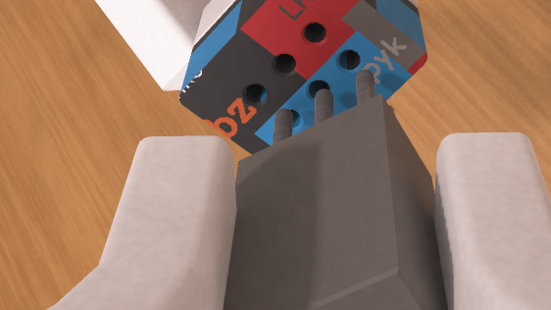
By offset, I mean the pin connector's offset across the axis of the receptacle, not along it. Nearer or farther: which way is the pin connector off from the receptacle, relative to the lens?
Farther
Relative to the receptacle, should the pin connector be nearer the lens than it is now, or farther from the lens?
Nearer
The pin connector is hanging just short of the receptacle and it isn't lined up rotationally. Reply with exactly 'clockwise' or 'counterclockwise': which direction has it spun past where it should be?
clockwise
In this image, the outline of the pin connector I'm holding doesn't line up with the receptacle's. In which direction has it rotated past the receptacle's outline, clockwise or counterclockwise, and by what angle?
Clockwise, 20°.
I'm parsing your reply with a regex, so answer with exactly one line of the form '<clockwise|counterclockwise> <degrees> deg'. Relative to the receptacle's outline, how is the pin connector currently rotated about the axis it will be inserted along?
clockwise 20 deg
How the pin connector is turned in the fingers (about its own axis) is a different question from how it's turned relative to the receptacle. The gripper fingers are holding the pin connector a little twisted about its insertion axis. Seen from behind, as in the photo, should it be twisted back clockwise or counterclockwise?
Clockwise
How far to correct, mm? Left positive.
3.7 mm
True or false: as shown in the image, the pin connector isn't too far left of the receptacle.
True
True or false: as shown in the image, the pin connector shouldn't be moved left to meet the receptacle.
False
